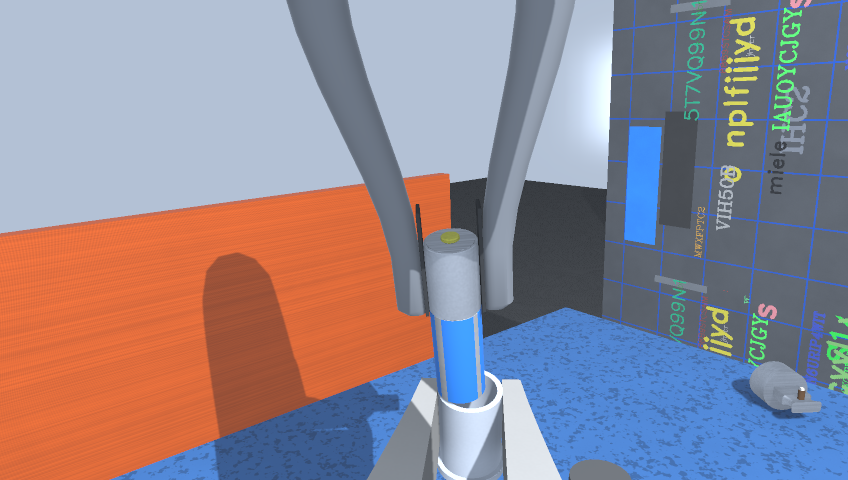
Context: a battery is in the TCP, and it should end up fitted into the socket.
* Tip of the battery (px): (461, 387)
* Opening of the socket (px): (470, 389)
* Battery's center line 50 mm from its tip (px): (450, 239)
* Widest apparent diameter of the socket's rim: 54 px
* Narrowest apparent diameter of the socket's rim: 37 px
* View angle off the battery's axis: 48°
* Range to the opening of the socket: 18.2 cm
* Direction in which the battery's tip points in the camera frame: [0.09, 0.88, 0.46]

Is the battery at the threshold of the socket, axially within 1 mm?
Yes
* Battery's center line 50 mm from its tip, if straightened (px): (459, 238)
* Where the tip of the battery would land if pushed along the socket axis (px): (461, 389)

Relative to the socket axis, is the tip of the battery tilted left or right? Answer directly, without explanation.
Right

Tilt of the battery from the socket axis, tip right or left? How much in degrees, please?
Right, 3°

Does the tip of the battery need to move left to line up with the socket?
No

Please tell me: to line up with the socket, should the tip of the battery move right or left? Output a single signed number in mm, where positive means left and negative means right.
-2.7

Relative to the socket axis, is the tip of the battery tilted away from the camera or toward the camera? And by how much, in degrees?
0°
